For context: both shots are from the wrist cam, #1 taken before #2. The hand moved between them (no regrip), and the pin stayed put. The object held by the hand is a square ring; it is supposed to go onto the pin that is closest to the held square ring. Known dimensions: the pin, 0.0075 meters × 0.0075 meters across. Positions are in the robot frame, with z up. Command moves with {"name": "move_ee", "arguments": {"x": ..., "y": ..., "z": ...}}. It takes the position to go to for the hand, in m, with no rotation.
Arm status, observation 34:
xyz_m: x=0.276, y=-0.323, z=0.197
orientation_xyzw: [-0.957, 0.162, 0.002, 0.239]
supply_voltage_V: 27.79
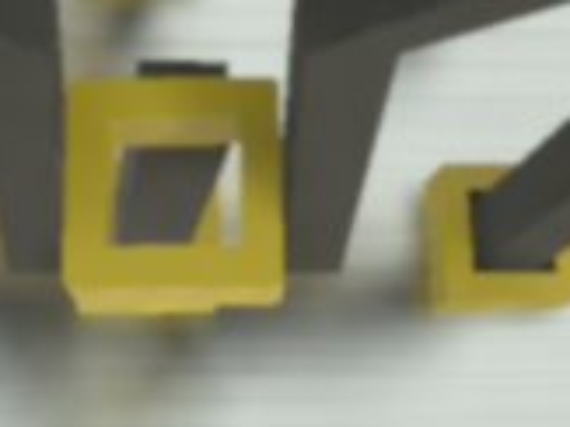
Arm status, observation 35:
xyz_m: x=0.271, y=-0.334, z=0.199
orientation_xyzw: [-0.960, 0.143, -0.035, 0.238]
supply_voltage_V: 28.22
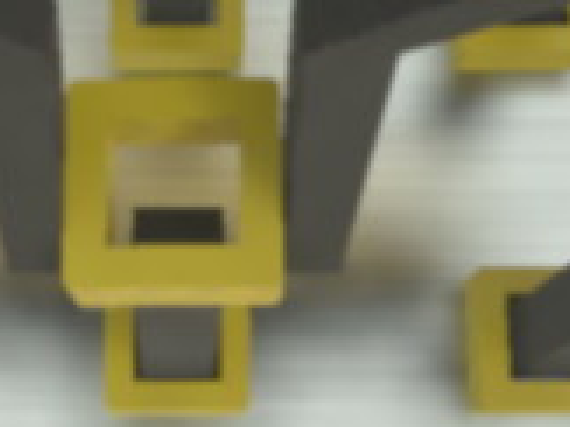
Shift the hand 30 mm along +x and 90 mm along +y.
{"name": "move_ee", "arguments": {"x": 0.301, "y": -0.244, "z": 0.199}}
